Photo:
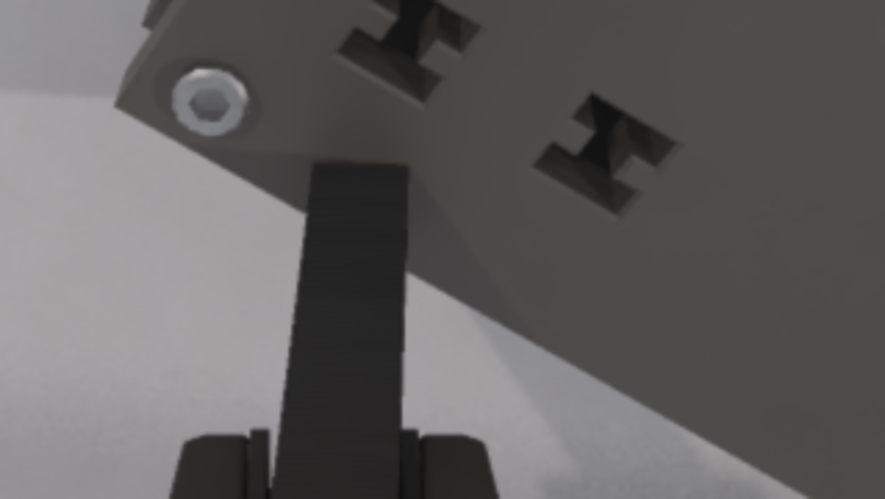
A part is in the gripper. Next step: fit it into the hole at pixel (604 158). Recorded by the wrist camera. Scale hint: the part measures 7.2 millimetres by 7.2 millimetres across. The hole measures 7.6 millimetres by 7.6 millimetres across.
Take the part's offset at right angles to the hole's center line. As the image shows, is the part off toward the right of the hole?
No
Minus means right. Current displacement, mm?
18 mm
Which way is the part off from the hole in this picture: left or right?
left
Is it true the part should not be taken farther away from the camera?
Yes
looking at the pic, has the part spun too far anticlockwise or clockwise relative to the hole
anticlockwise
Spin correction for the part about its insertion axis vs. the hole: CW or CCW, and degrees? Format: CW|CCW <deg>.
CW 32
